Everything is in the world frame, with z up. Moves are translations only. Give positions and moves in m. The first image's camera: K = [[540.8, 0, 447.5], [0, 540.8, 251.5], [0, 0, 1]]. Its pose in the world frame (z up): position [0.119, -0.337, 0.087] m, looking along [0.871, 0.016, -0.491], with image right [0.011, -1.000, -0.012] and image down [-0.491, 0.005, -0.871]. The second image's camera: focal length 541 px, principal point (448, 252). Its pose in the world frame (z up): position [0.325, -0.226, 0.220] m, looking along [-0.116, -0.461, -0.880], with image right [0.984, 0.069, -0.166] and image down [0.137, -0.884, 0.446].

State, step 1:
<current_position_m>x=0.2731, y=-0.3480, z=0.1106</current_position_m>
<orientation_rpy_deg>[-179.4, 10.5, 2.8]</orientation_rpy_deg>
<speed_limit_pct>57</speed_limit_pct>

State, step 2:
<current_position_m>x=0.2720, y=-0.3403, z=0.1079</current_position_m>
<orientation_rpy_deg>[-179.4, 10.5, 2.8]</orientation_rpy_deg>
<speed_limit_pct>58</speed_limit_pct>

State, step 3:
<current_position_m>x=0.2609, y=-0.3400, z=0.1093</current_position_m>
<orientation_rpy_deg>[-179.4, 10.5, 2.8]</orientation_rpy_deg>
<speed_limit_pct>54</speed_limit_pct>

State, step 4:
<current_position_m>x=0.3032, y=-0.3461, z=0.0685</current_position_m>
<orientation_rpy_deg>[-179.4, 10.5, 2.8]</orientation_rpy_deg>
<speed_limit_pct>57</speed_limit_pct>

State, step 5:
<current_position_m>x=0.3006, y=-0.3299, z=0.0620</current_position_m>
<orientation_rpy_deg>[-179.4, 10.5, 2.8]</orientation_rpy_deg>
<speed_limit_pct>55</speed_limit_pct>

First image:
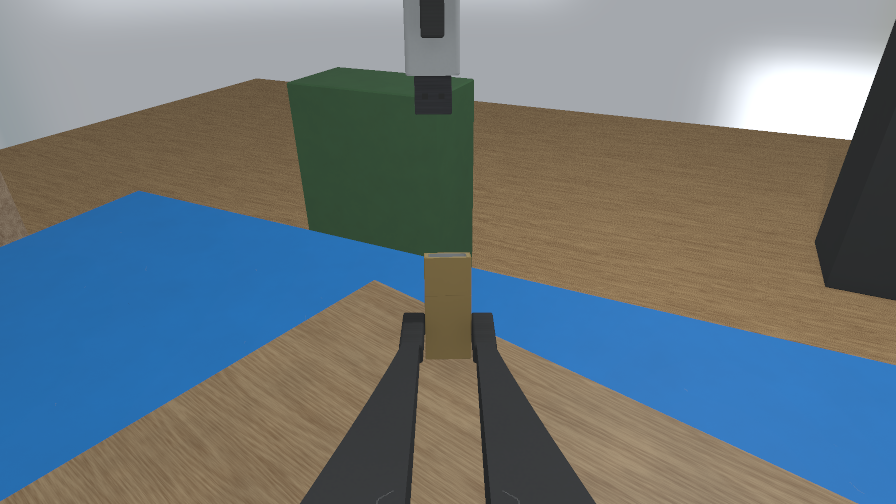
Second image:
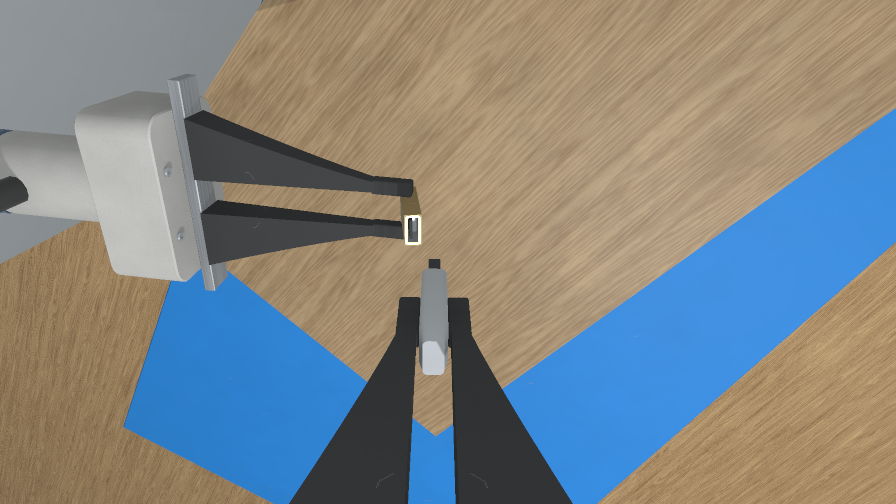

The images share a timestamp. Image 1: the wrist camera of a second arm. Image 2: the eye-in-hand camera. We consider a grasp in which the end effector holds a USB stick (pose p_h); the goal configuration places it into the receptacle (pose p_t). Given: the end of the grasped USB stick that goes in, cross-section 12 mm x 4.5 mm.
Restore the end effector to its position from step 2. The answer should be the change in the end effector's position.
x=-0.0286, y=-0.0104, z=0.0459
